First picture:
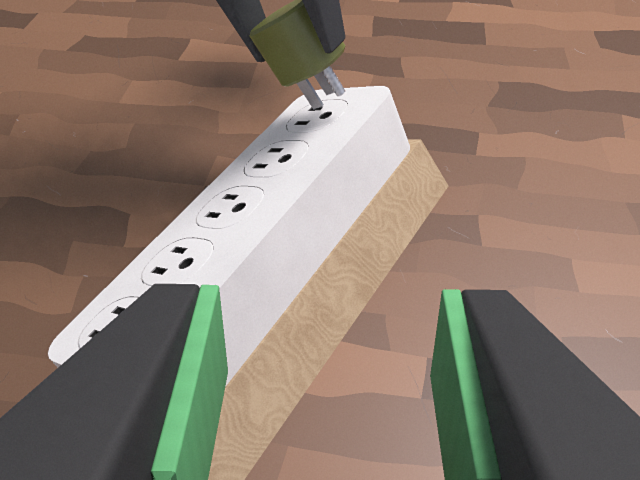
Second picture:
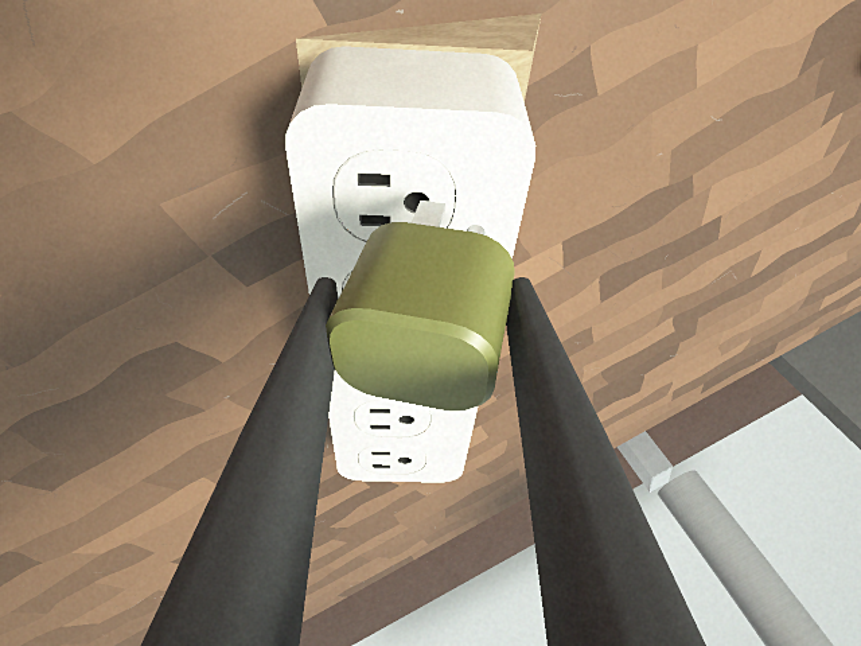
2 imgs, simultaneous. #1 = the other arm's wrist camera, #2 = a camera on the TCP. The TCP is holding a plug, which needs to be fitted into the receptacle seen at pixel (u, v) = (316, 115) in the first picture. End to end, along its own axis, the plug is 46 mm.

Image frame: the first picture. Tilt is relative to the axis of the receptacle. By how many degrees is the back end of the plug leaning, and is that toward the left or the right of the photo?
9°, toward the left.

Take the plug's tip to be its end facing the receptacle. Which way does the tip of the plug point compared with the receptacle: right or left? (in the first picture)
Right

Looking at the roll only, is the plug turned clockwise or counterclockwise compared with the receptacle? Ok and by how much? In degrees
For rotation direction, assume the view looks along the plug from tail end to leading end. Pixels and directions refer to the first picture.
counterclockwise, 3 deg

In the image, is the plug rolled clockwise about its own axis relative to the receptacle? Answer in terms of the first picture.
no

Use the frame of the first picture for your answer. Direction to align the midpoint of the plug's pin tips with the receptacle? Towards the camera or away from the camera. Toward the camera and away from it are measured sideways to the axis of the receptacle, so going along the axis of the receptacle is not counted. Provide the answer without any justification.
away

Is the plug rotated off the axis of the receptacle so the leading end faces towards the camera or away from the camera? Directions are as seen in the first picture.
towards

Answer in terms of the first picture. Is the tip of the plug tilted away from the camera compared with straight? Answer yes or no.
no
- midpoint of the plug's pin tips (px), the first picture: [332, 97]
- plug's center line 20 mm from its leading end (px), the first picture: [310, 61]
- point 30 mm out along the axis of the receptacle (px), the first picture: [292, 61]
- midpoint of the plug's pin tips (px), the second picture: [453, 227]
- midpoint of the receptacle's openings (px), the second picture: [394, 201]
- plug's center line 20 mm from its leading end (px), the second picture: [436, 280]
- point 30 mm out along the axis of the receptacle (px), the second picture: [389, 281]
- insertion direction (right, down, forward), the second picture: [0.00, -0.75, 0.67]
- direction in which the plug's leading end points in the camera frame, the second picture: [0.23, -0.71, 0.66]
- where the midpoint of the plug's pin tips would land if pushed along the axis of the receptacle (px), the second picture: [451, 204]
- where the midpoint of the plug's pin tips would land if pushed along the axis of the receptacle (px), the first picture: [340, 115]

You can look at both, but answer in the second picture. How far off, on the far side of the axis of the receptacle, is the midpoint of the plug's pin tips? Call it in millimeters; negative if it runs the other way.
0.9

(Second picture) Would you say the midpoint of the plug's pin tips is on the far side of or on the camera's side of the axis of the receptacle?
far side
